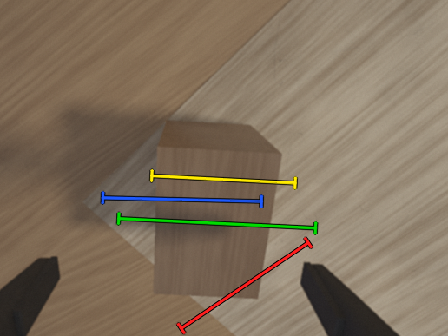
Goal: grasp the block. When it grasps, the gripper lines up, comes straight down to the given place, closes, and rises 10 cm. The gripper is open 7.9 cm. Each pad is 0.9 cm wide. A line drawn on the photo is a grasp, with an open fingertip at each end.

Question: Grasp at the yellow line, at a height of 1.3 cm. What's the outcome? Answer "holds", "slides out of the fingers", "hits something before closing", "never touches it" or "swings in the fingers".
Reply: holds
